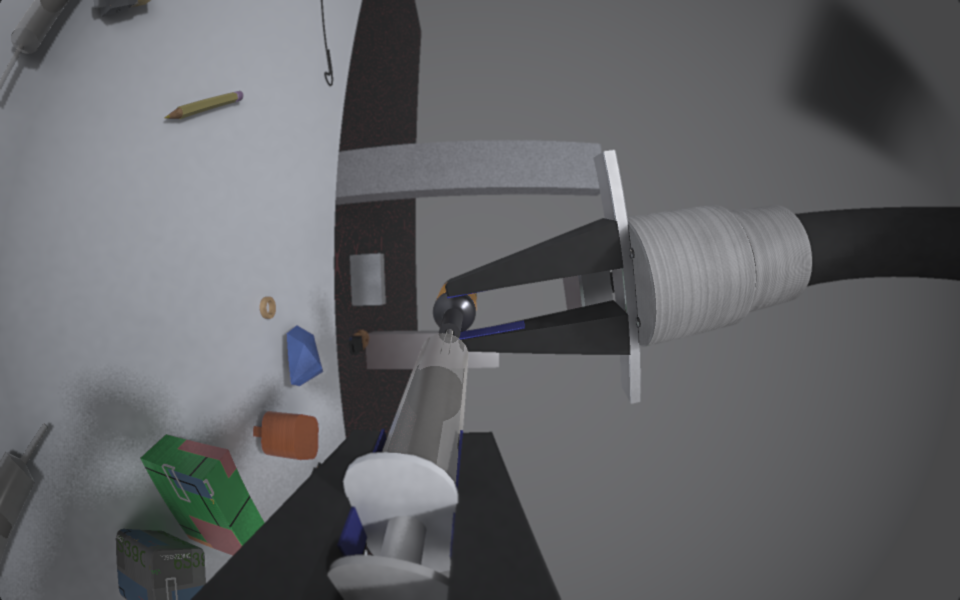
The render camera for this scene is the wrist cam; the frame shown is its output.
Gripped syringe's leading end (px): [449, 331]
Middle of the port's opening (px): [449, 333]
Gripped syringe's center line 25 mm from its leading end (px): [443, 357]
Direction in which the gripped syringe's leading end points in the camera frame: [0.00, -0.28, 0.96]
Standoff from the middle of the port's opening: 4.0 mm
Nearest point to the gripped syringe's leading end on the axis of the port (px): [448, 336]
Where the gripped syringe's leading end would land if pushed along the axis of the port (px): [450, 328]
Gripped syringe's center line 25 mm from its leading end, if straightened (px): [443, 357]
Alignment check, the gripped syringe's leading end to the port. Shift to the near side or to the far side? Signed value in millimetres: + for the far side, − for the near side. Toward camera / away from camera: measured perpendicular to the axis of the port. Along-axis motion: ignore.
2.3
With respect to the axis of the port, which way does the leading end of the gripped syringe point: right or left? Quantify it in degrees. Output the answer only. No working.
0°
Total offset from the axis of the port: 2.3 mm
